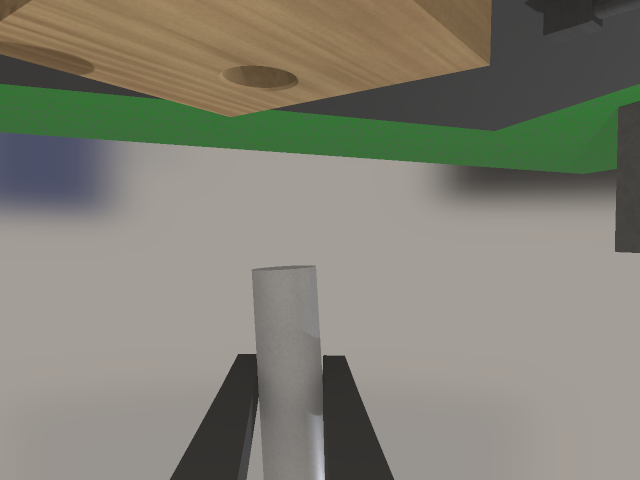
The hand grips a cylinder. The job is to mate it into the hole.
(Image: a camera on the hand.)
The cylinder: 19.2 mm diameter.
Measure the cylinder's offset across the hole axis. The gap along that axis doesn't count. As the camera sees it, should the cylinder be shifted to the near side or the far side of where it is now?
the near side
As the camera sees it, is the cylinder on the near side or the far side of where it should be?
the far side
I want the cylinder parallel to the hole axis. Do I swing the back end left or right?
Left
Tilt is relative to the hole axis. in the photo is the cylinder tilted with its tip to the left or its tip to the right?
left
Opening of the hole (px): (259, 79)
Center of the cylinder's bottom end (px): (283, 267)
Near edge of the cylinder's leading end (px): (284, 269)
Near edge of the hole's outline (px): (258, 66)
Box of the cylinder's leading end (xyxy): [251, 265, 315, 270]
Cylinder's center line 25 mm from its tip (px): (288, 351)
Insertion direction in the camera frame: [0.02, -1.00, 0.00]
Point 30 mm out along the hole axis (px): (256, 192)
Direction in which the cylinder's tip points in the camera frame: [-0.06, -1.00, 0.00]
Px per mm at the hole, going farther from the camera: 1.2
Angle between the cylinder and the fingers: 69°
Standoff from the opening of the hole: 51.0 mm
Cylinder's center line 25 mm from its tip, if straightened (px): (282, 351)
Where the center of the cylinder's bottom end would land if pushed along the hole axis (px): (287, 97)
